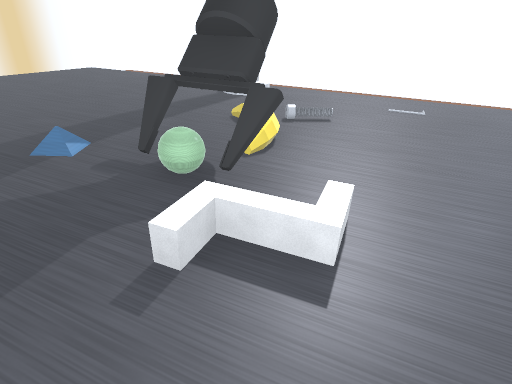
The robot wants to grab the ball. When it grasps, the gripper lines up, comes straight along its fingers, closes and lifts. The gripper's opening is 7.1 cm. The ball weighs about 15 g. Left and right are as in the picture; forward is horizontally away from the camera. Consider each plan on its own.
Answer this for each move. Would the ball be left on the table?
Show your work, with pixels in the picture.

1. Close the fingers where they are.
Open fingertips: (146, 152) and (220, 168)
Their height above the table: 1.0 cm
Way in: clear.
The fingers overlap it by 2.4 cm from their tips.
Width at the pads: 3.5 cm
Once gripped, the pads press on it about 5° from head-on.
Weight: about 15 g
Center of mass: (181, 150)
The pads can hold that.
Answer: No

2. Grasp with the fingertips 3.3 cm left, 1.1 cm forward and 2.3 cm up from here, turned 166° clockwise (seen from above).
Open fingertips: (98, 122) and (182, 129)
Their height above the table: 3.3 cm
Way in: a finger hits the ball at (179, 128).
Answer: Yes

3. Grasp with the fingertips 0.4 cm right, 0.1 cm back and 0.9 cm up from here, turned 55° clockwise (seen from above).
Open fingertips: (185, 135) and (185, 167)
Their height above the table: 1.9 cm
Way in: clear.
The fingers overlap it by 1.5 cm from their tips.
Width at the pads: 3.5 cm
Once gripped, the pads press on it about 10° from head-on.
Weight: about 15 g
Center of mass: (181, 150)
The pads can hold that.
Answer: No

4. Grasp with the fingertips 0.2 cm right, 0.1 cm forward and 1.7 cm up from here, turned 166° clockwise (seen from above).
Open fingertips: (139, 135) and (227, 143)
Their height above the table: 2.6 cm
Way in: clear.
The fingers overlap it by 1.3 cm from their tips.
Width at the pads: 3.3 cm
Once gripped, the pads press on it about 30° from head-on.
Weight: about 15 g
Center of mass: (181, 150)
The pads can hold that.
Answer: No

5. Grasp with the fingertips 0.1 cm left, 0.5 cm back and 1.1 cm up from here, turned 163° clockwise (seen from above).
Open fingertips: (133, 145) and (223, 152)
Their height above the table: 2.1 cm
Way in: clear.
The fingers overlap it by 1.3 cm from their tips.
Width at the pads: 3.3 cm
Once gripped, the pads press on it about 15° from head-on.
Weight: about 15 g
Center of mass: (181, 150)
The pads can hold that.
Answer: No

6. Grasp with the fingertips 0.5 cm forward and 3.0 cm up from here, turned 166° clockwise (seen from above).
Open fingertips: (136, 117) and (225, 124)
Their height above the table: 3.9 cm
Way in: clear.
Between the pads: nothing. They close 0.1 cm to the side of it.
Answer: Yes
